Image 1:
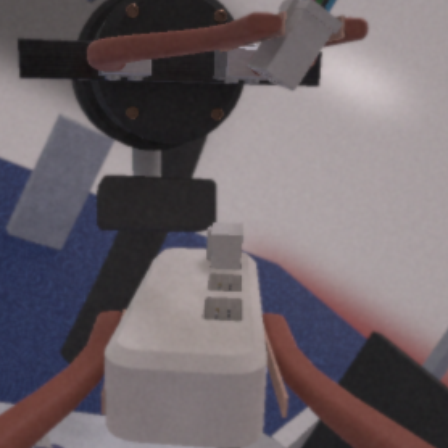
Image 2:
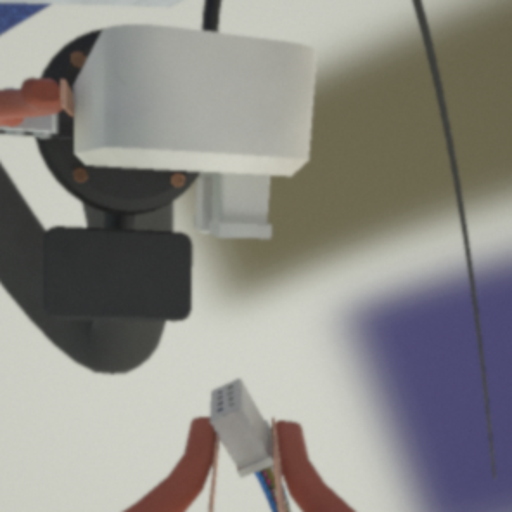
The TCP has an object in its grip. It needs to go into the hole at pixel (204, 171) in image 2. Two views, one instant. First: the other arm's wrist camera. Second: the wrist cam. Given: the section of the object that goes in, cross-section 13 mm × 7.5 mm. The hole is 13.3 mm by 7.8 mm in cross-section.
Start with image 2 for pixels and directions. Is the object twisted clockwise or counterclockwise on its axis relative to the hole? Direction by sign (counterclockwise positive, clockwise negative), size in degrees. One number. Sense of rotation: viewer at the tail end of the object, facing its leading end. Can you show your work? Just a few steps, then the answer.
Across its leading end, its midline runs from (209, 405) to (241, 391)
Matched to the hole, that would run from (210, 407) to (240, 388)
So it's rolled about 19° counterclockwise
Answer: 19
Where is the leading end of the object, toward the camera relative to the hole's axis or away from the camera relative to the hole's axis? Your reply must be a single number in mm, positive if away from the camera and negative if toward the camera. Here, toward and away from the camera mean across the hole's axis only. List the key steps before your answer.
Image 2: leading end at (225, 398), hole at (204, 171)
Image 1: leading end at (269, 78), hole at (224, 282)
Let g be the gap along the axis, d the offset away from image 2's camera, and s the offset to the right in image 2
s ≈ 5.9 mm
In image 2 it looks 45.5 mm out along the axis: 1.0 g = 45.5
In image 1 it looks 42.0 mm out along the axis: 0.95 g - 0.29 d + 0.08 s = 42.0
Solving: g = 45.5 mm, d = 5.9 mm
Answer: 5.9
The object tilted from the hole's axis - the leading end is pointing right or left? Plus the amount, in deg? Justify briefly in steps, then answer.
Leading end at (225, 398)
10 mm back along its center line: (246, 434)
If it were straight, that would be at (223, 441)
The difference has a component of 22.9 px right
At about 4.63 px/mm, that's 22.9 / 4.63 = 4.9 mm
Its tail end leans asin(4.9 / 10) = 29° that way, so its leading end points left
Answer: left, 29 deg
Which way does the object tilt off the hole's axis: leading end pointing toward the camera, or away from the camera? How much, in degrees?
toward, 8 deg
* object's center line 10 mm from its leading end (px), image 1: (297, 33)
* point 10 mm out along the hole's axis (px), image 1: (226, 240)
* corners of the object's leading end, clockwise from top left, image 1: (245, 65), (265, 71), (295, 92), (273, 83)
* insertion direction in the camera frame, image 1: [-0.02, 0.97, 0.24]
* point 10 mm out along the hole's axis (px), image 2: (202, 227)
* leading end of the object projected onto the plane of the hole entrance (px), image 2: (236, 172)
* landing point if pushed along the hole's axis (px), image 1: (257, 289)
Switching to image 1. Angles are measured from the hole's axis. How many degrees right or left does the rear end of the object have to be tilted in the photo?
31° left.
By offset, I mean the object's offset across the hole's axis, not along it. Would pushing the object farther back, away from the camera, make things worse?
No
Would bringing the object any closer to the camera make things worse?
Yes
